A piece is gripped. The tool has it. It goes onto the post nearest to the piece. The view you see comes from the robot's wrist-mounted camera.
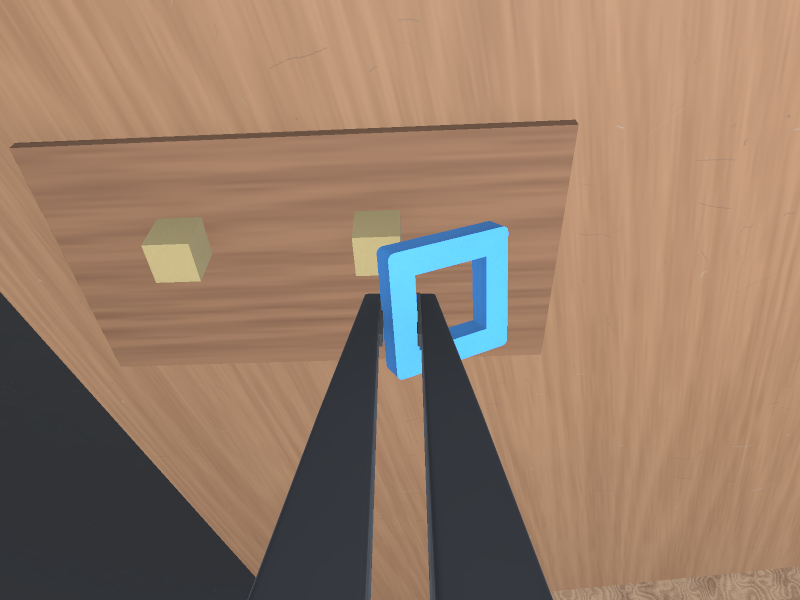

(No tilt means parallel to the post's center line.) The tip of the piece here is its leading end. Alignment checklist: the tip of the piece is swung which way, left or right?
left
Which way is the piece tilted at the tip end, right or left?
Left
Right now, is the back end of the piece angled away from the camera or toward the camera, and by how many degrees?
Toward the camera, 16.9 degrees
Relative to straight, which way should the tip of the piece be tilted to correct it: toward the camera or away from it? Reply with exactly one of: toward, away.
toward
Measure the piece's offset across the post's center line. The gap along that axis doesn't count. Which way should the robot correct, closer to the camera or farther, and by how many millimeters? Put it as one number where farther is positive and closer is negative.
+0.9 mm
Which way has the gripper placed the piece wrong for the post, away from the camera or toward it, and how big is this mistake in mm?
Toward the camera, 0.9 mm.
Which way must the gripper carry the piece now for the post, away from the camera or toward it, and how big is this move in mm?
Away from the camera, 0.9 mm.
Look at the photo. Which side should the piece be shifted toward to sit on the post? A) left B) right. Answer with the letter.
A
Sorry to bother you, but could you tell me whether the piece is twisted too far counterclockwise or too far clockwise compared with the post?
Clockwise
